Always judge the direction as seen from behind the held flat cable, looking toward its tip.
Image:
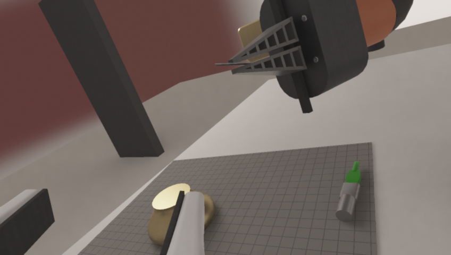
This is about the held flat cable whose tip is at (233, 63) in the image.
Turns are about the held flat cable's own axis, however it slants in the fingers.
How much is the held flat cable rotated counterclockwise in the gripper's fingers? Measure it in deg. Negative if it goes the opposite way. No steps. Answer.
17
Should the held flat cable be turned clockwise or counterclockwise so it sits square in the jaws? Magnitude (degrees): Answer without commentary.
17° clockwise
